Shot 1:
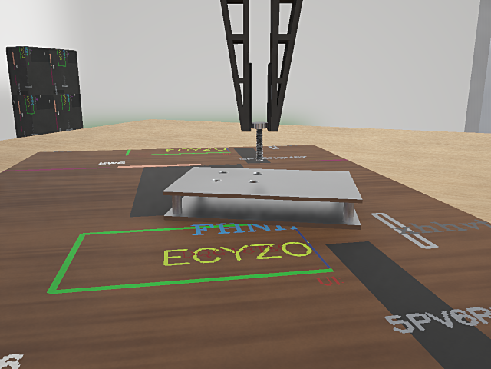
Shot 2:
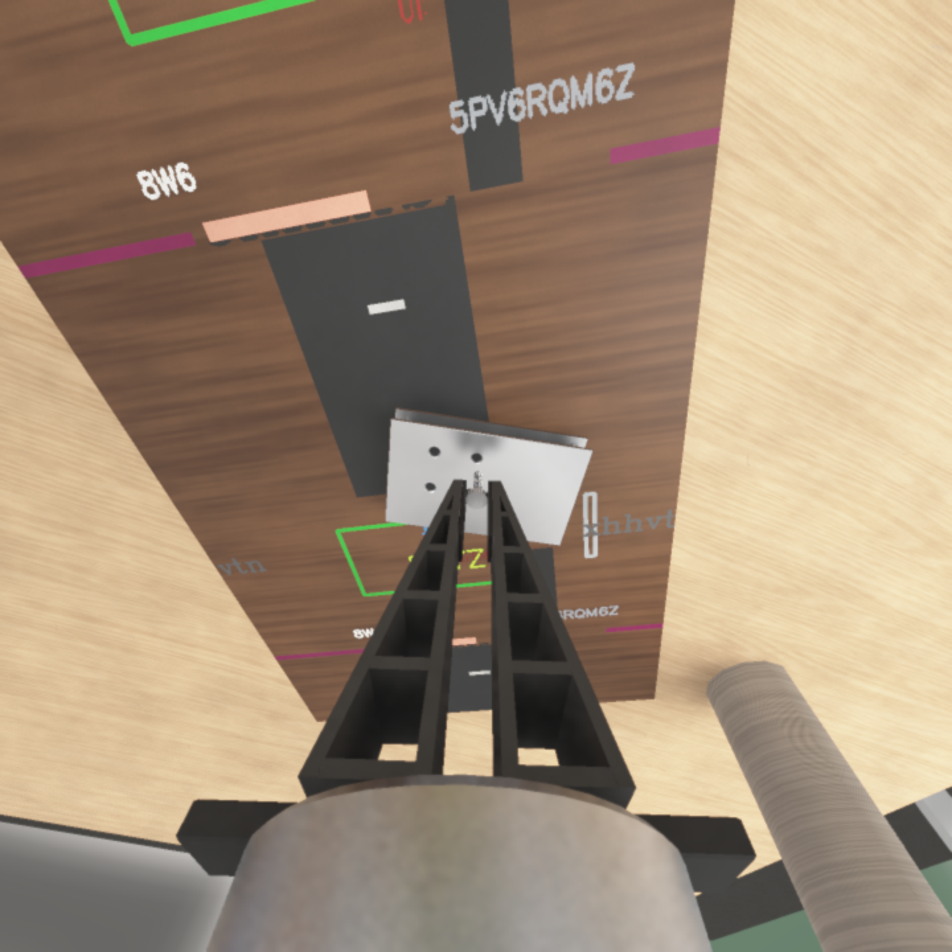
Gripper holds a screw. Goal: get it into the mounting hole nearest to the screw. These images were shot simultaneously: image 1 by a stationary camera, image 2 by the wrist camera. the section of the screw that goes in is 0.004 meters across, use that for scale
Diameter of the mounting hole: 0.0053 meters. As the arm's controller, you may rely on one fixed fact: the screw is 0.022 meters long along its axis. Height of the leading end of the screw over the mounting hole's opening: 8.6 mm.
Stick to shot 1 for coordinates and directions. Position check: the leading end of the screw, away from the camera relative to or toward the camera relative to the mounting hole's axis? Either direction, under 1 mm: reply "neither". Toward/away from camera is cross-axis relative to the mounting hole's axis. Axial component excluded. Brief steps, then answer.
Shot 1: leading end at (259, 160), mounting hole at (257, 173)
Shot 2: leading end at (478, 474), mounting hole at (476, 458)
Let g be the gap along the axis, d the offset away from shot 1's camera, and s the offset to the right in shot 1
s ≈ 1.1 mm
In shot 1 it looks 7.6 mm out along the axis: 0.98 g + 0.22 d = 7.6
In shot 2 it looks 7.3 mm out along the axis: 0.48 g - 0.87 d + 0.02 s = 7.3
Solving: g = 8.6 mm, d = -3.6 mm
So: toward
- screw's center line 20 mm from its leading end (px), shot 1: (259, 125)
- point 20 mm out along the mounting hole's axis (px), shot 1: (257, 139)
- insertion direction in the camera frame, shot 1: [0.00, 0.97, 0.23]
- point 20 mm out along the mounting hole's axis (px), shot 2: (475, 480)
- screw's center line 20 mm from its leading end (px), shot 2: (476, 498)
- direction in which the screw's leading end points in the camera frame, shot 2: [0.04, -0.53, 0.85]
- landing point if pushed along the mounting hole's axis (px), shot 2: (478, 465)
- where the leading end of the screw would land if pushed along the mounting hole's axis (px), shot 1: (259, 174)

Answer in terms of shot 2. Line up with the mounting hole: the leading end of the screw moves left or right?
left

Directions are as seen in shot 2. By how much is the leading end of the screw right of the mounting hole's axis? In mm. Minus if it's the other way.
1.1
